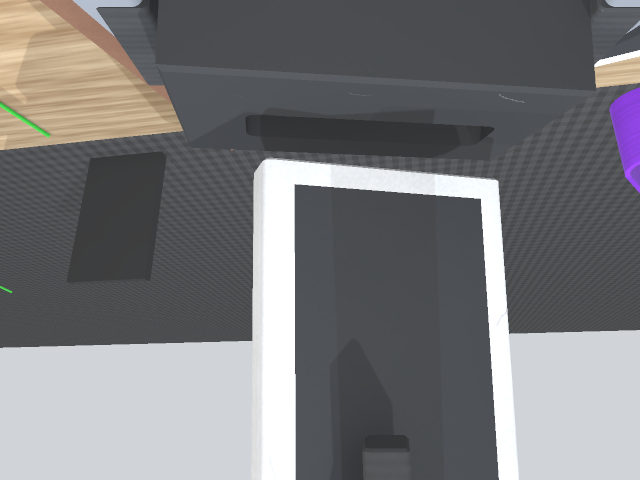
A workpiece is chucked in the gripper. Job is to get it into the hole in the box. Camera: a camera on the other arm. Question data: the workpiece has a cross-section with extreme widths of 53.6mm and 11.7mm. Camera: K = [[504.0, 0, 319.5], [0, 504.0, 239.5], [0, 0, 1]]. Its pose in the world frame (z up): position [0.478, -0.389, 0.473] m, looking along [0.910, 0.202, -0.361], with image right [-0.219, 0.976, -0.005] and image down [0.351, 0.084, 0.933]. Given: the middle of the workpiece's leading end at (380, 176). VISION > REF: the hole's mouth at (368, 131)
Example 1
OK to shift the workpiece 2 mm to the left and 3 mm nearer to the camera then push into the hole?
No. That move goes the wrong way. Turn the workpiece 12° anticlockwise, as seen from its back end. Move the workpiece 2 mm to the left and 3 mm further from the camera. Then push it straight in.
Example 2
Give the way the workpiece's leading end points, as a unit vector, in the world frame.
[-0.20, -0.06, -0.98]
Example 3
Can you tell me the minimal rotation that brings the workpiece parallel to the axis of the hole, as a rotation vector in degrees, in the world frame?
[1, 1, 0]
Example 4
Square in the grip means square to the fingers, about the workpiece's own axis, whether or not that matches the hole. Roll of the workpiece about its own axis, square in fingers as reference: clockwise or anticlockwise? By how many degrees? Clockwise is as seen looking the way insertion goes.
clockwise, 27°
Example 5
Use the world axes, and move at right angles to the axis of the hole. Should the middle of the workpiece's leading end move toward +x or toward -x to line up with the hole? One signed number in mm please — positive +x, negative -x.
4
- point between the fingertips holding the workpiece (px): (387, 424)
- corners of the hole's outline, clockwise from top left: (244, 114), (498, 127), (473, 146), (246, 135)
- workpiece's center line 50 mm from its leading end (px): (388, 417)
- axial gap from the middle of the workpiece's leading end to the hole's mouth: 11 mm
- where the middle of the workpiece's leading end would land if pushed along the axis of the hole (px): (379, 126)
